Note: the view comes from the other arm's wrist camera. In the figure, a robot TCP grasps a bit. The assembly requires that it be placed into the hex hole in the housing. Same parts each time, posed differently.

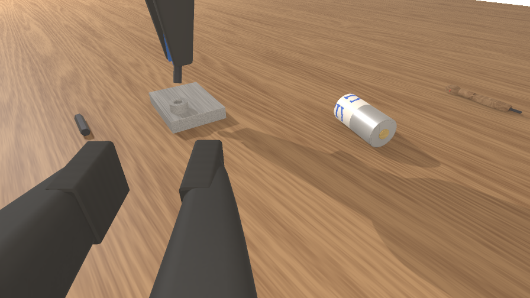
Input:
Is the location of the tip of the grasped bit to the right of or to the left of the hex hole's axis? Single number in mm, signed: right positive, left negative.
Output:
2.3

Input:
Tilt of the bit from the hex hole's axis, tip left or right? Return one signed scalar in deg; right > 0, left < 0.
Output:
-12
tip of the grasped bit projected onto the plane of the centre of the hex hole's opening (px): (179, 96)
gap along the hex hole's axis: 13.2 mm

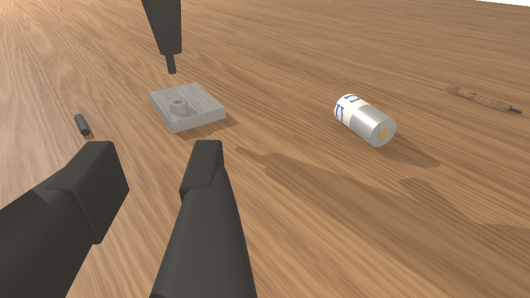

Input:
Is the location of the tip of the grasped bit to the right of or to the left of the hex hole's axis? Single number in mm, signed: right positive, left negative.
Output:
0.0

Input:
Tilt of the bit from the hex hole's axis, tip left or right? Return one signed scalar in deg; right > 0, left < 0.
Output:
0
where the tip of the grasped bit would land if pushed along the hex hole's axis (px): (178, 101)
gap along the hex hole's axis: 26.6 mm

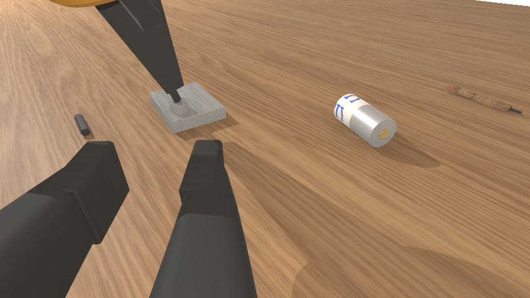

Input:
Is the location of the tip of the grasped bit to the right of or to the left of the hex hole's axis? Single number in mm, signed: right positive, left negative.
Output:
-0.3

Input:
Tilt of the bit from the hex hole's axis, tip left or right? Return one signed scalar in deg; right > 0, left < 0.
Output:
14
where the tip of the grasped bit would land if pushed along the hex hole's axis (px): (177, 101)
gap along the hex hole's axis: 1.3 mm

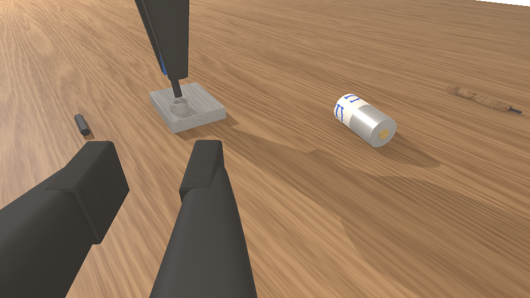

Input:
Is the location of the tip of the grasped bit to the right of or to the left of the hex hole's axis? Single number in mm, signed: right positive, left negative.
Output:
1.3

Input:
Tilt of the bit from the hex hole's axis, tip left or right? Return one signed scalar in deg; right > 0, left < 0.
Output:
4
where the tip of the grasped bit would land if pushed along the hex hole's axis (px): (179, 99)
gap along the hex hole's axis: 2.3 mm

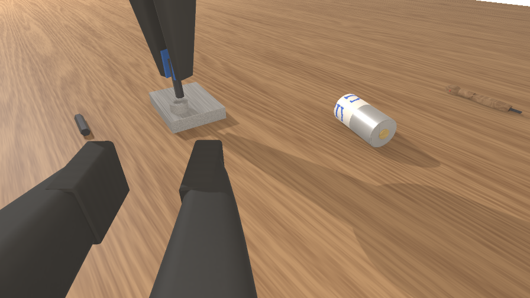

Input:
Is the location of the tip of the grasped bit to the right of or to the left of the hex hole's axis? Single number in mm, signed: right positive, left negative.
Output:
2.5

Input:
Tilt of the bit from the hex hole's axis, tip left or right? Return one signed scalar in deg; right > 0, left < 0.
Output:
2
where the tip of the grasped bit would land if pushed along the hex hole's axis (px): (180, 99)
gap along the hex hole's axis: 2.7 mm

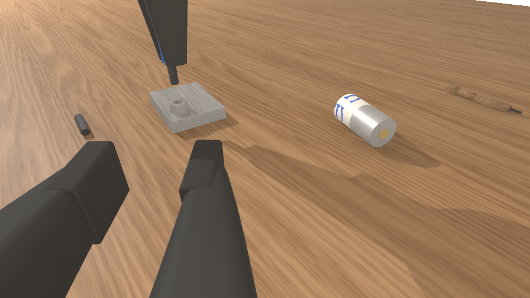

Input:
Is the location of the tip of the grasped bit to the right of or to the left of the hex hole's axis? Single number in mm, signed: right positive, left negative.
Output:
0.0

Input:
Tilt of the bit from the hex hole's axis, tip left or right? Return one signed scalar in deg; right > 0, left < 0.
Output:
0
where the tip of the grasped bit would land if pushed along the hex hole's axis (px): (178, 101)
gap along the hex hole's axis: 16.8 mm

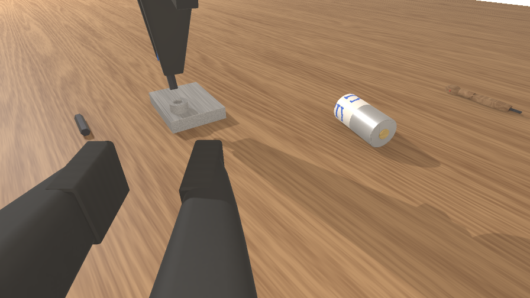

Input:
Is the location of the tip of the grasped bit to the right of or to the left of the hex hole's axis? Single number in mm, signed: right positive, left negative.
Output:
-1.5

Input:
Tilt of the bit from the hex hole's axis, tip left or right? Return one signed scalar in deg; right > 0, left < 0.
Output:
4
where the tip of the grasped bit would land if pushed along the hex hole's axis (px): (176, 102)
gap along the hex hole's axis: 12.4 mm

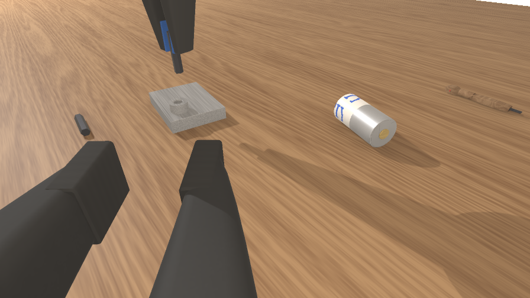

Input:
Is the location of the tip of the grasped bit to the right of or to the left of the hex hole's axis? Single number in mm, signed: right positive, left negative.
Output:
5.4

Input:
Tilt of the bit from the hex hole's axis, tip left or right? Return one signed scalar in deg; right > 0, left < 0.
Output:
1
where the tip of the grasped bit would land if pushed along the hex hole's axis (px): (184, 99)
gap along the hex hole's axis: 25.3 mm
